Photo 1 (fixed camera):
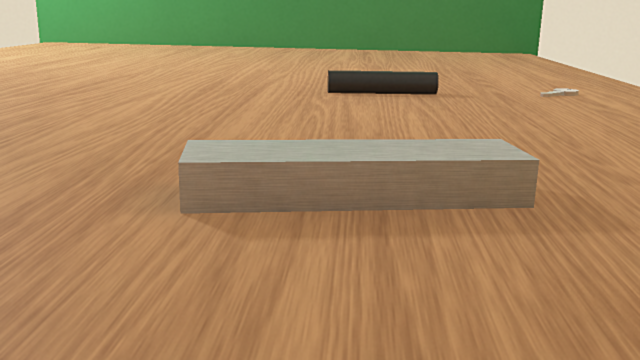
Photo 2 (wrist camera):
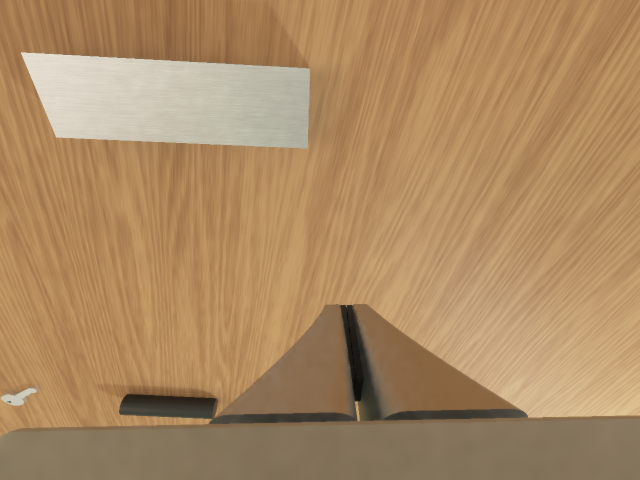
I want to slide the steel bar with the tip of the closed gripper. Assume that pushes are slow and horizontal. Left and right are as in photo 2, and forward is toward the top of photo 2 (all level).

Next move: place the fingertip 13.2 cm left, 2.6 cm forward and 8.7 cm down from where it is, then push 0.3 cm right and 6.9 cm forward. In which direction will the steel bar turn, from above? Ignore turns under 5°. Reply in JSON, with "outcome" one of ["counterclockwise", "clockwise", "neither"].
{"outcome": "clockwise"}
